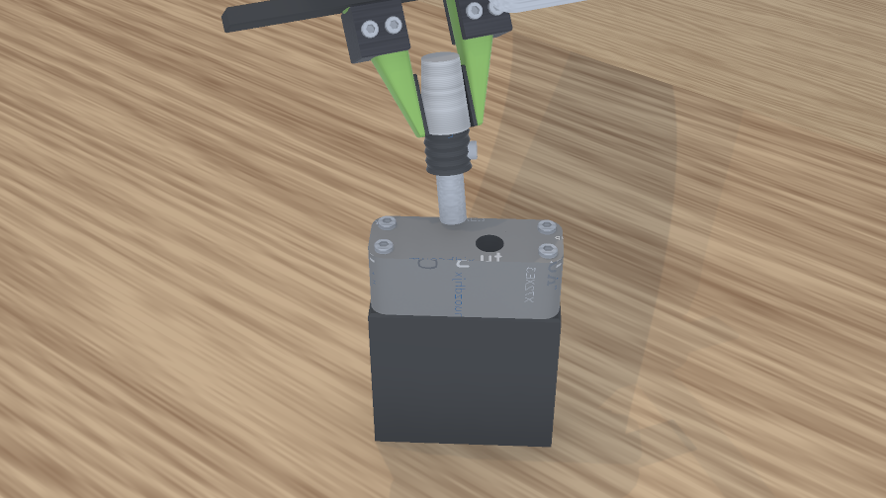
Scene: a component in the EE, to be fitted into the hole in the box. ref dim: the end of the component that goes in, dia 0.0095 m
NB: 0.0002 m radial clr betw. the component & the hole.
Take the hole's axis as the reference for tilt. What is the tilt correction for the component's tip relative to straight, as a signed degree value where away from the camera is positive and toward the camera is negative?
+13°
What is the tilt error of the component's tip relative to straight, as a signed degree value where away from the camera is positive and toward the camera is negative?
-13°
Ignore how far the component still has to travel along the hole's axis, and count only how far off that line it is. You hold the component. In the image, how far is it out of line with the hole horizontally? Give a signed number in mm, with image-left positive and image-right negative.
+12.8 mm
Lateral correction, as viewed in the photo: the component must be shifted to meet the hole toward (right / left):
Right
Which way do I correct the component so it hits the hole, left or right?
right
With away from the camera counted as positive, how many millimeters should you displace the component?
-11.9 mm
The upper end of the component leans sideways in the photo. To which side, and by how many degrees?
Left, 5°
